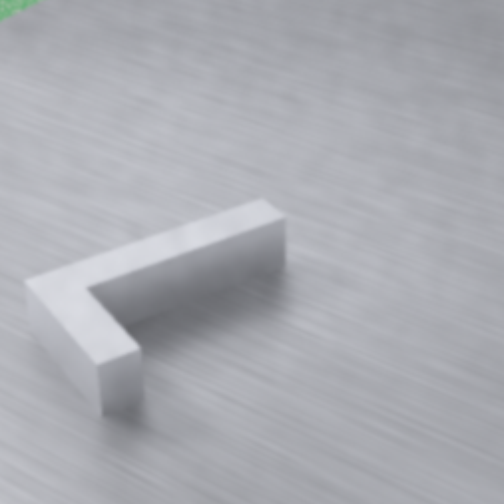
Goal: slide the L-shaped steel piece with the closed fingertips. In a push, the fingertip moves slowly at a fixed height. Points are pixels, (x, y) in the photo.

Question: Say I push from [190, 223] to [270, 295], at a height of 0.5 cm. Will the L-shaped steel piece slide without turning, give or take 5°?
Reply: No
